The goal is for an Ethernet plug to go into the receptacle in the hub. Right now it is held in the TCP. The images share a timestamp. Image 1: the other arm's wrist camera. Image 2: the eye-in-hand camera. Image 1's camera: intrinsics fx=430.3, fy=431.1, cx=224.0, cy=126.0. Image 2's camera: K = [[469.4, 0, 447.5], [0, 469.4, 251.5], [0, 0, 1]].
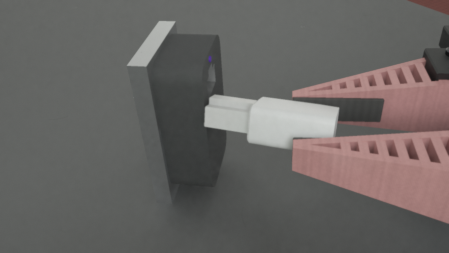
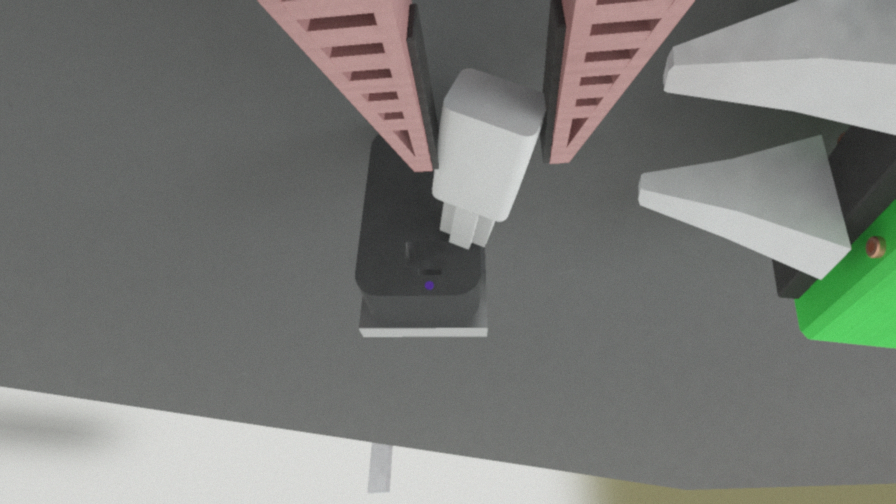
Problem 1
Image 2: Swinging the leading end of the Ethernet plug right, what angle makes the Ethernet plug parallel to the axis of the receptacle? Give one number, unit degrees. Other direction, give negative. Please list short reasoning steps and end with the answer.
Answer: Leading end at [466, 228]
30 mm back along its center line: [487, 143]
If it were straight, that would be at [464, 143]
The difference has a component of 22.6 px right
At about 5.25 px/mm, that's 22.6 / 5.25 = 4.3 mm
Its rear end leans asin(4.3 / 30) = 8° that way, so its leading end points left
Final answer: 8
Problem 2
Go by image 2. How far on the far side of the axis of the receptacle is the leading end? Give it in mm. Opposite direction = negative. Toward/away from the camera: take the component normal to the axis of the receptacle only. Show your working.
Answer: Image 2: leading end at [466, 228], receptacle at [430, 253]
Image 1: leading end at [210, 112], receptacle at [211, 81]
Let g be the gap along the axis, d the offset away from image 2's camera, and s the offset to the right in image 2
s ≈ 9.3 mm
In image 2 it looks 4.7 mm out along the axis: 0.5 g + 0.86 d - 0.07 s = 4.7
In image 1 it looks 0.2 mm out along the axis: 0.98 g + 0.13 d - 0.17 s = 0.2
Solving: g = 1.1 mm, d = 5.6 mm
Final answer: 5.6
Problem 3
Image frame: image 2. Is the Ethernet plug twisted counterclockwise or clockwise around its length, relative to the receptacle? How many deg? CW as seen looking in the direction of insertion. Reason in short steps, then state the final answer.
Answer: Across its leading end, its midline runs from [444, 220] to [488, 237]
Matched to the receptacle, that would run from [443, 227] to [489, 230]
So it's rolled about 21° clockwise
Final answer: 21° clockwise
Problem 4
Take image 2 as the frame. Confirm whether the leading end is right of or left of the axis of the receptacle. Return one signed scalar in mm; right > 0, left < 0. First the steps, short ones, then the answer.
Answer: Leading end at [466, 228], receptacle at [430, 253]
Gap along the axis ≈ 1.1 mm
Pushed straight in, it lands at [466, 231]
Its miss has a component of 37.9 px right
Scale that way ≈ 4.09 px/mm
Offset = 37.9 / 4.09 = 9.3 mm
Final answer: 9.3
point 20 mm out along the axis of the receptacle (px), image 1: [270, 84]
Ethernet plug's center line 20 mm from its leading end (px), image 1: [269, 121]
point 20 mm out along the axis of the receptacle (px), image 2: [422, 205]
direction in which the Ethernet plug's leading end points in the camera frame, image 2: [-0.10, 0.50, 0.86]
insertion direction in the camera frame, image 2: [0.05, 0.50, 0.86]
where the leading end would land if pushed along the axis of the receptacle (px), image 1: [207, 112]
